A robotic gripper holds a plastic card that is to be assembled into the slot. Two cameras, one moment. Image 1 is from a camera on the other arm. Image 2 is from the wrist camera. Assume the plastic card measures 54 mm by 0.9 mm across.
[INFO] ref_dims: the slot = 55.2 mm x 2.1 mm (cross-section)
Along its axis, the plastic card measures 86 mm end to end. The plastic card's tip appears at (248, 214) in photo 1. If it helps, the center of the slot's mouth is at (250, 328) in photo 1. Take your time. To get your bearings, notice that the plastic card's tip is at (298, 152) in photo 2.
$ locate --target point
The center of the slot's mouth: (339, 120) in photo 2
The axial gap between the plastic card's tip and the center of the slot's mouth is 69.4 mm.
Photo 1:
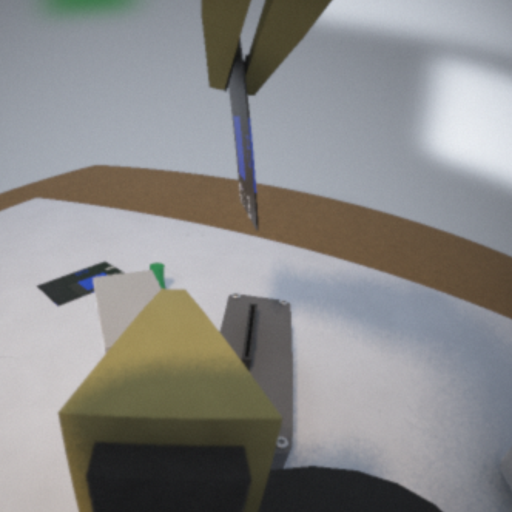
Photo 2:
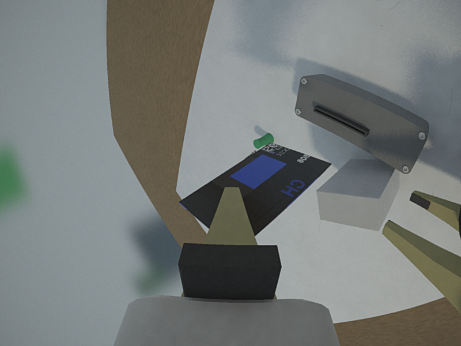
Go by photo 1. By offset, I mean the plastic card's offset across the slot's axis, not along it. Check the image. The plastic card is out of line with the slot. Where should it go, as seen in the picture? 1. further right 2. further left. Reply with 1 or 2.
1

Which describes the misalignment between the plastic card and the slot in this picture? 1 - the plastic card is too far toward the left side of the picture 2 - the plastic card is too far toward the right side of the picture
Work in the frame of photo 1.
1

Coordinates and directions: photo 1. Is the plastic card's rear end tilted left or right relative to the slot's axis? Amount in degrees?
Left, 8°

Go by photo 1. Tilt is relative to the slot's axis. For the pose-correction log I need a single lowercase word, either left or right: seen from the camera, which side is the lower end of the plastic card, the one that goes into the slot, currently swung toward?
right

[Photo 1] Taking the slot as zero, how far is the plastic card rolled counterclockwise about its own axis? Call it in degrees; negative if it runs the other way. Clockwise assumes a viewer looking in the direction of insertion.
12
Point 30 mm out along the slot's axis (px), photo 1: (256, 283)
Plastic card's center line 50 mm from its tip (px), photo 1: (239, 115)
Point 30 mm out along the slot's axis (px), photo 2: (325, 128)
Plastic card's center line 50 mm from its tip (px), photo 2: (250, 188)
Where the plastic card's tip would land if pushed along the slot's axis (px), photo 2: (337, 128)
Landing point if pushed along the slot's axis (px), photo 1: (236, 327)
